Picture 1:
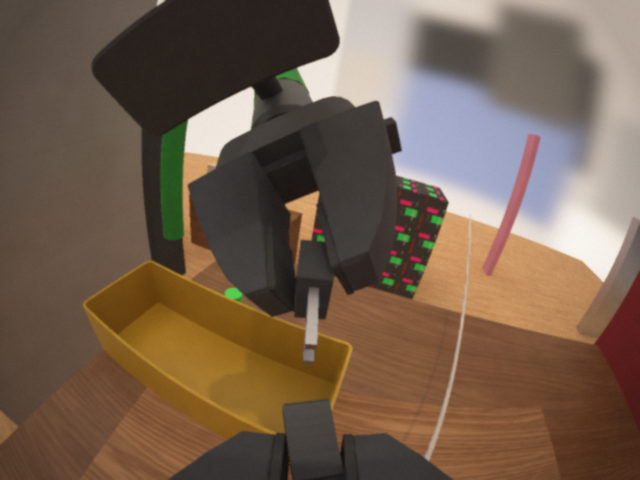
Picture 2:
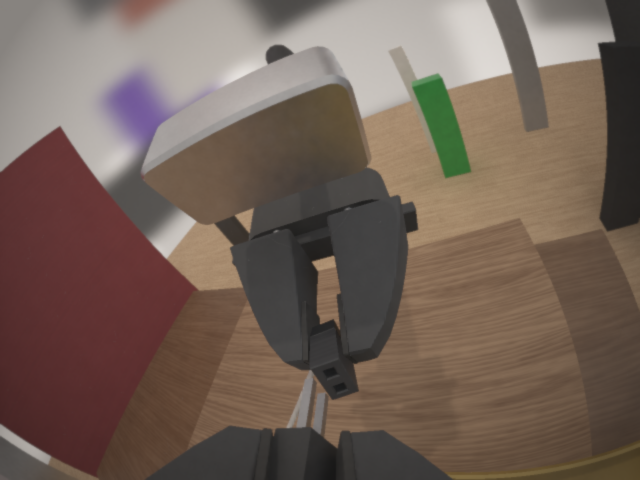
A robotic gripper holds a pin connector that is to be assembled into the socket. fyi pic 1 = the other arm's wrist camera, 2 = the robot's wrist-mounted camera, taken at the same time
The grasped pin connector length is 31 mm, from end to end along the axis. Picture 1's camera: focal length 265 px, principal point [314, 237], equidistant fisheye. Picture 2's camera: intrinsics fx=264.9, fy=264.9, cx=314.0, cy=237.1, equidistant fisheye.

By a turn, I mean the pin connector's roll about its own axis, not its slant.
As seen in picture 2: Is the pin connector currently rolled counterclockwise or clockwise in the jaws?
Counterclockwise
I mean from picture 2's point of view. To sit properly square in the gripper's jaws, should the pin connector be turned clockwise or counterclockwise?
Clockwise
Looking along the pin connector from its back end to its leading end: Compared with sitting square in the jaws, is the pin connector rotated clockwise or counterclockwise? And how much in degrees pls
Counterclockwise, 27 degrees
